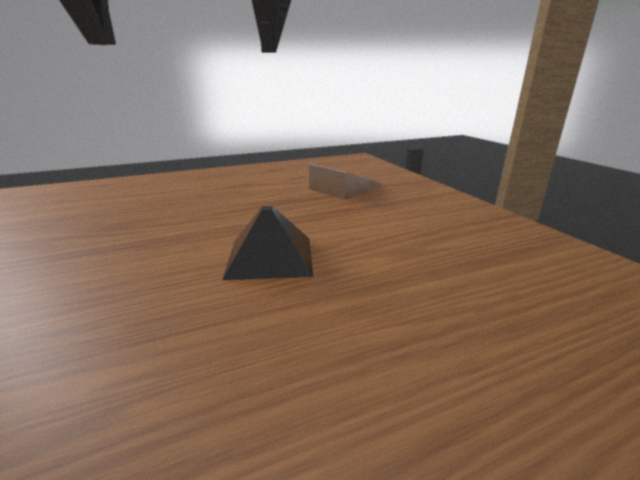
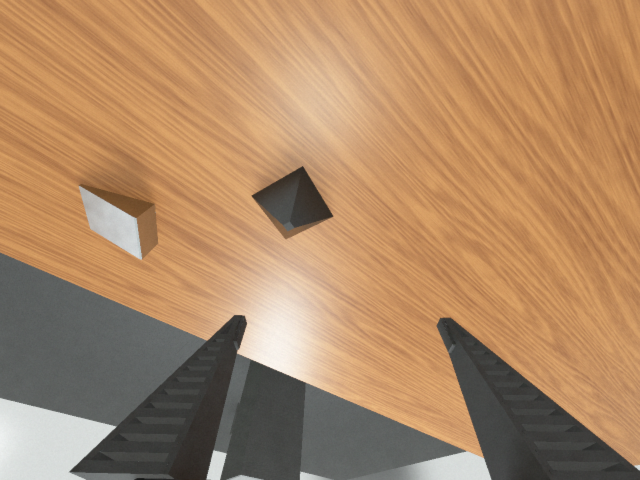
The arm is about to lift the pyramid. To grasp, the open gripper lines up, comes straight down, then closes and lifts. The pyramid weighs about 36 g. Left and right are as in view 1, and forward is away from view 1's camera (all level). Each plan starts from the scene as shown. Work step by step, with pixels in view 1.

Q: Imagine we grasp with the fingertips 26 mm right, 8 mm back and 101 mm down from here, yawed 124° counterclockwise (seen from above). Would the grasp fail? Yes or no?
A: Open fingertips: [185, 264] and [361, 252]
Their height above the table: 21 mm
Way in: clear.
Between the pads: nothing. They close 25 mm to the side of it.
Answer: Yes

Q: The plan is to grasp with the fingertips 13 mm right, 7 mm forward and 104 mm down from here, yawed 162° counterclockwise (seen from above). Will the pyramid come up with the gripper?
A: Open fingertips: [179, 283] and [313, 227]
Their height above the table: 17 mm
Way in: clear.
The fingers overlap it by 11 mm from their tips.
They meet a corner or a slope.
That's too steep for friction to hold.
Answer: No.
